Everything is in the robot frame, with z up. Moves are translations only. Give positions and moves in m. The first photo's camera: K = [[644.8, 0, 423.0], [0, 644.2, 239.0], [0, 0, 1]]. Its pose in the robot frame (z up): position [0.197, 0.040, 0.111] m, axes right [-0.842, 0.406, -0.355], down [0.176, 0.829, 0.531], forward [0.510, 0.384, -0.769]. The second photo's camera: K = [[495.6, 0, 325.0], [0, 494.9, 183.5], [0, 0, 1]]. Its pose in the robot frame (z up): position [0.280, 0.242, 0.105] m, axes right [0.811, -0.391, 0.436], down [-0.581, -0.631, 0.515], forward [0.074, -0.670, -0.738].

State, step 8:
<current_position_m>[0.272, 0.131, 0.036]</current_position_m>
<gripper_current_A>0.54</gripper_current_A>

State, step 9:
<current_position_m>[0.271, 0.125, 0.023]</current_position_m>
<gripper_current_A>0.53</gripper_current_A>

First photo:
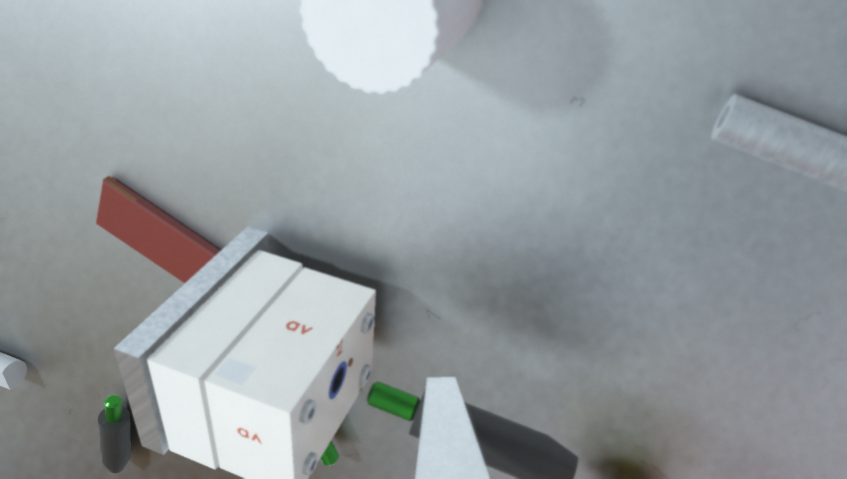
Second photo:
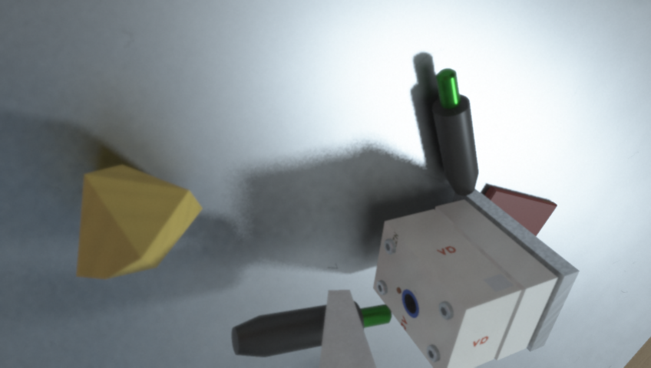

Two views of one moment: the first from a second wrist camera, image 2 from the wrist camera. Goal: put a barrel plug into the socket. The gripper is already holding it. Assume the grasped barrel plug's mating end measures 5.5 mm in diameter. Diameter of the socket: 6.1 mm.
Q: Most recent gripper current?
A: 0.53 A
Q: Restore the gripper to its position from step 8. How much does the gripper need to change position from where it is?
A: [0.001, 0.006, 0.013]
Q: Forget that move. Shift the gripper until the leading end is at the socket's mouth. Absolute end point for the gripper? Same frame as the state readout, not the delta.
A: [0.278, 0.121, 0.023]
